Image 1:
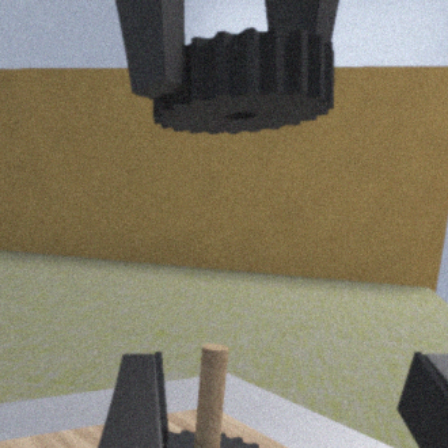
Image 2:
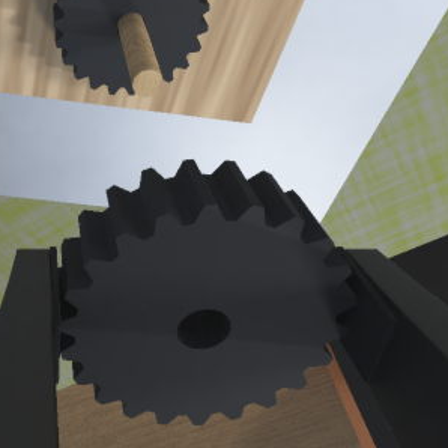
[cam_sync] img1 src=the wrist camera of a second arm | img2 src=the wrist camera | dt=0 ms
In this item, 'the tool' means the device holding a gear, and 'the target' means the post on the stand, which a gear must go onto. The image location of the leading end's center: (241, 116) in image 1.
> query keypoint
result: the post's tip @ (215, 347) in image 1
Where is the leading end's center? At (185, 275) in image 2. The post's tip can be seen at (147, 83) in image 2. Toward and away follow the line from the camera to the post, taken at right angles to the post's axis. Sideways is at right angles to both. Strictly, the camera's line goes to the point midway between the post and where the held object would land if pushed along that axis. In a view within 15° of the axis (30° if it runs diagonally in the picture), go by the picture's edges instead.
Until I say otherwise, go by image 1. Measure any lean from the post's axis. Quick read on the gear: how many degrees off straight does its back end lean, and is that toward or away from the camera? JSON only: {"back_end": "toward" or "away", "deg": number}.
{"back_end": "away", "deg": 6}

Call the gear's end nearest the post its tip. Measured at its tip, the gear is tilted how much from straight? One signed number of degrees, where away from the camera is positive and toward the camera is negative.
-6°

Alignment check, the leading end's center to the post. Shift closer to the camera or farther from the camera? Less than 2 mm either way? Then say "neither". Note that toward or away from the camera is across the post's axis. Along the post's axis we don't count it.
farther

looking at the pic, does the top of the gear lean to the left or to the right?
left

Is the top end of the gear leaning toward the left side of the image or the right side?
Left side
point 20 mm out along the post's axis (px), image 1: (220, 289)
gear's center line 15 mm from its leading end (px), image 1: (240, 65)
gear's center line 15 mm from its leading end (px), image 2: (202, 325)
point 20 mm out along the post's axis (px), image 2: (158, 119)
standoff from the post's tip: 74.2 mm
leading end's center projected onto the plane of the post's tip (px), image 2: (138, 96)
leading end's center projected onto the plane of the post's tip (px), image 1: (220, 350)
